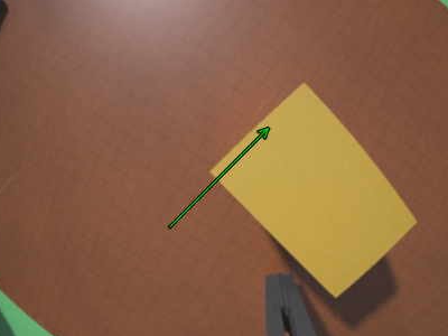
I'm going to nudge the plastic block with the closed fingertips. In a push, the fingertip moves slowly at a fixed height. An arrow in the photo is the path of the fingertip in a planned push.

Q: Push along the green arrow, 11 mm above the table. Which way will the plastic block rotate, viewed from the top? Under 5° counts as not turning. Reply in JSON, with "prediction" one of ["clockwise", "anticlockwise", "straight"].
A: {"prediction": "clockwise"}
